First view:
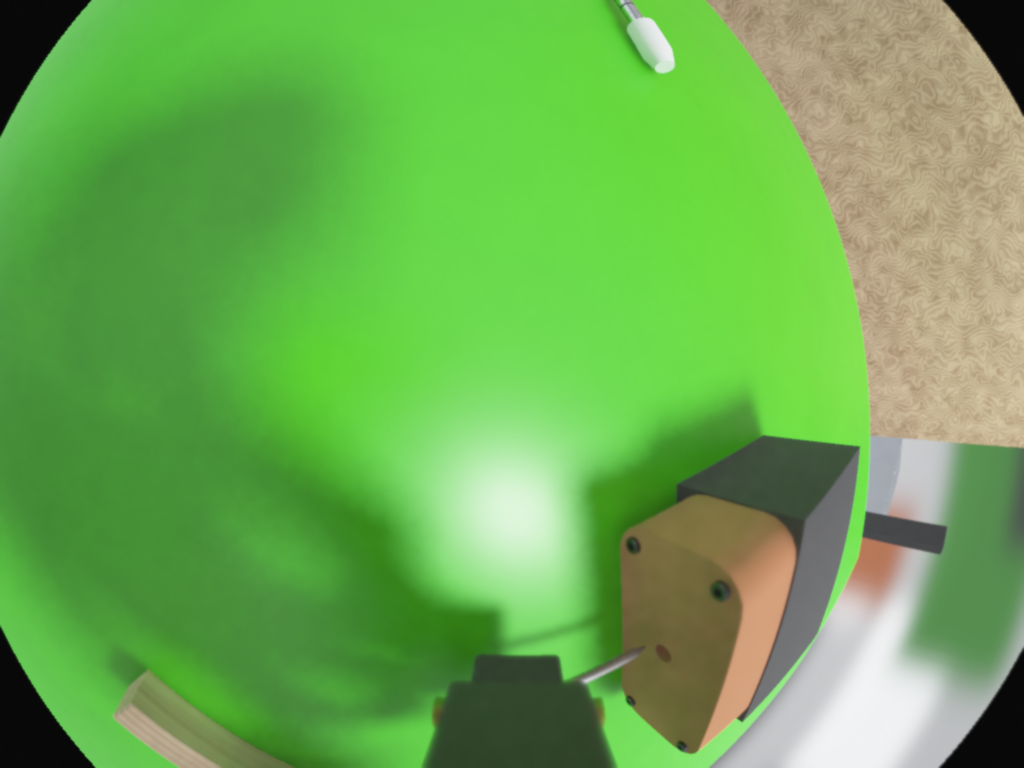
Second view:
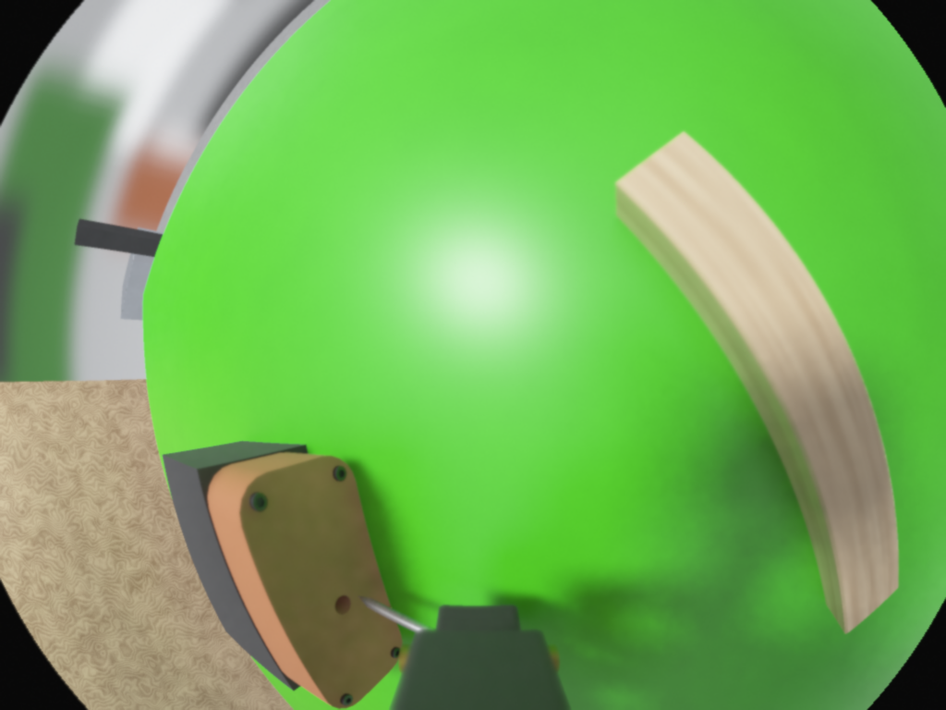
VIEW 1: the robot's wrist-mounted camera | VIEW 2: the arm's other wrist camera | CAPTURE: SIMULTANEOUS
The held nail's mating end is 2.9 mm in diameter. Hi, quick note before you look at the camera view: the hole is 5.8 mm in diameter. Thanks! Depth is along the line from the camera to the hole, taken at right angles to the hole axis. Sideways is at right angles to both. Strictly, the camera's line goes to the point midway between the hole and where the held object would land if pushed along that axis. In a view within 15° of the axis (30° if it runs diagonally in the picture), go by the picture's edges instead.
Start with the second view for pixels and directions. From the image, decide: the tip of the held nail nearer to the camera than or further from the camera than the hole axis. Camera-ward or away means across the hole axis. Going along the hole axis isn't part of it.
further
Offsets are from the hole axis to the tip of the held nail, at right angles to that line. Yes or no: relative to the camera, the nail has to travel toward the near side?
Yes
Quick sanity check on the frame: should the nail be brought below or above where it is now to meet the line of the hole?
Below
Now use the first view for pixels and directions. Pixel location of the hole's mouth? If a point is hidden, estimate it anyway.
(663, 653)
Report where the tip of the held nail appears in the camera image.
(645, 646)
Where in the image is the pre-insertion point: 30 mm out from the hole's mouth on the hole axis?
(552, 716)
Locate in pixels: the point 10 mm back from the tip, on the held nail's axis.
(615, 662)
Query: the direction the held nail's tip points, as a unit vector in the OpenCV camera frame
[0.89, 0.01, 0.45]
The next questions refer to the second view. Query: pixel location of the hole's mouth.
(343, 604)
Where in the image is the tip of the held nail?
(358, 596)
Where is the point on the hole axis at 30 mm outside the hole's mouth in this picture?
(442, 637)
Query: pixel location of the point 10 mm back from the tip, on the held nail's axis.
(387, 611)
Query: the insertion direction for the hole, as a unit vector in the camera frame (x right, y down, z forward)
[-0.91, 0.17, 0.39]
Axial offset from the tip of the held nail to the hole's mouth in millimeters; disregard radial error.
1.2 mm
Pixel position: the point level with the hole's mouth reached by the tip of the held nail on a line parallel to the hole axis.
(355, 595)
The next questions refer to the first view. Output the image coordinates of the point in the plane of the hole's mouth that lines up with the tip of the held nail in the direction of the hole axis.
(649, 643)
